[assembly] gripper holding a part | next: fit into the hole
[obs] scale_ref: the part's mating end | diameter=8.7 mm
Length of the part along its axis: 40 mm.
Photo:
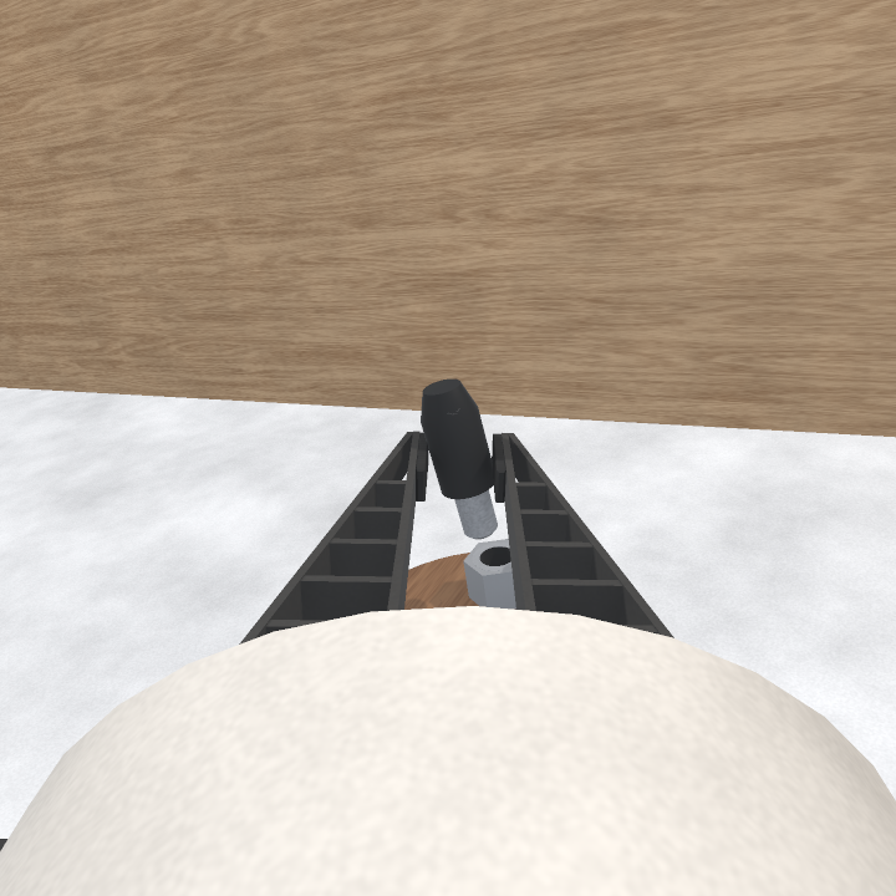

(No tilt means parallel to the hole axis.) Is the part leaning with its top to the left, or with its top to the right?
Top to the left
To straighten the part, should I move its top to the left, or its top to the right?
Top to the right
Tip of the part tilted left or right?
Right
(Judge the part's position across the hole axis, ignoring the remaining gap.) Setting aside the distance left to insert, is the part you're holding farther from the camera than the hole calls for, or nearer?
Nearer
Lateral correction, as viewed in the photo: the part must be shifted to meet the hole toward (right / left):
Right
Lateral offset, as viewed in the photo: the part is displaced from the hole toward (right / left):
Left
